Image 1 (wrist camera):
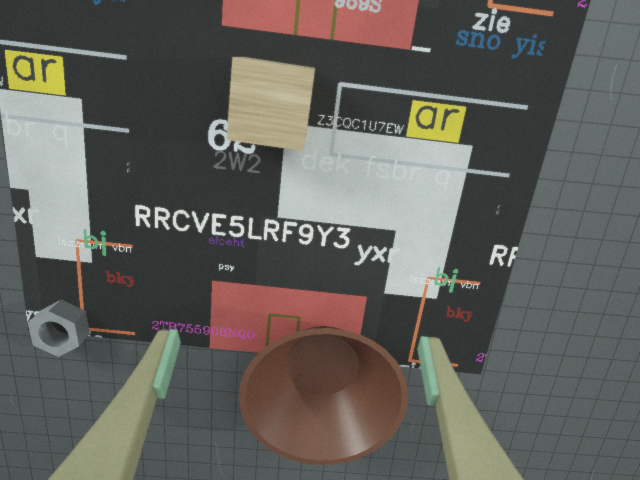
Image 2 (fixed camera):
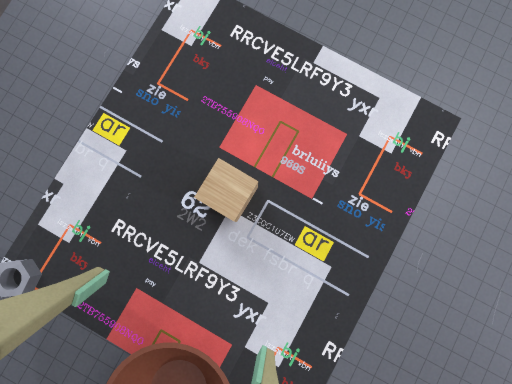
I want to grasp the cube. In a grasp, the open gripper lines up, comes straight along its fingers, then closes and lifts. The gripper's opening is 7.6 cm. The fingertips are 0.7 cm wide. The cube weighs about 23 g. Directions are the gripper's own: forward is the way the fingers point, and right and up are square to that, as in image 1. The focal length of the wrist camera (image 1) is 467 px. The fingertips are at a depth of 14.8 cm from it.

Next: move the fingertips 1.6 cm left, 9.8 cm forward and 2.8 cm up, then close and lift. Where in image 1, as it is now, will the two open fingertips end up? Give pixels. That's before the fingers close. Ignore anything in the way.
[183, 111] and [359, 117]

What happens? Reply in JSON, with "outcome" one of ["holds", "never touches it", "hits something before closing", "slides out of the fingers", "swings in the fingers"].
{"outcome": "holds"}
